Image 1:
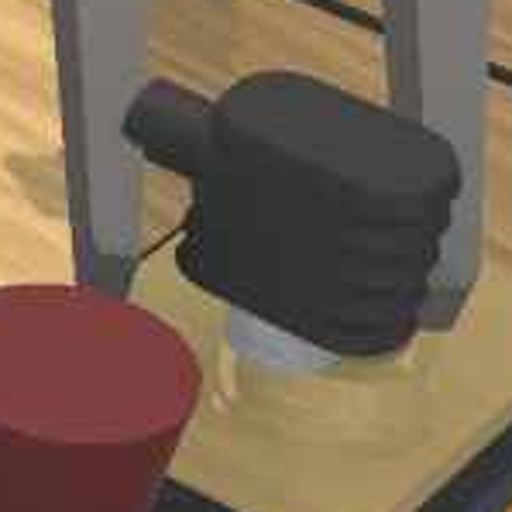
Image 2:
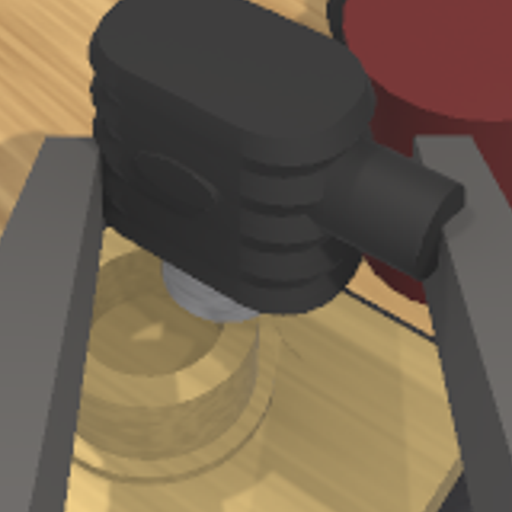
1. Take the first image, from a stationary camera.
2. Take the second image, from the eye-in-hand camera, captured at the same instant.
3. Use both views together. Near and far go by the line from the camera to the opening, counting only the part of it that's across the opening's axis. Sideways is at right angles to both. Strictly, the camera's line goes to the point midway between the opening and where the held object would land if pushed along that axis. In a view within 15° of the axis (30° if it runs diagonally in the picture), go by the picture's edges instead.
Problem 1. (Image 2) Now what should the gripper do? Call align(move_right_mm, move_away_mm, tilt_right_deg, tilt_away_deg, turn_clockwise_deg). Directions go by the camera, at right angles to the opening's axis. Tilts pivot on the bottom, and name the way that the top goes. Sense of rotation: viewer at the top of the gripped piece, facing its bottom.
align(-8.7, -4.6, 0, -3, 0)
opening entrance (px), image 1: (343, 326)
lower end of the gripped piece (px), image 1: (281, 339)
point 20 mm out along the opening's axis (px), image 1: (380, 197)
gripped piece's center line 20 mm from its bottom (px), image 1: (315, 213)
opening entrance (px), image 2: (150, 310)
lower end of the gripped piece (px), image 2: (227, 271)
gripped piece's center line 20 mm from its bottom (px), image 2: (228, 142)
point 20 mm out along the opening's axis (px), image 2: (145, 187)
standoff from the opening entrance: 0.5 mm
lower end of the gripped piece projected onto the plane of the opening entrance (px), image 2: (227, 274)
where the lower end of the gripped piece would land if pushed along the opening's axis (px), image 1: (280, 342)
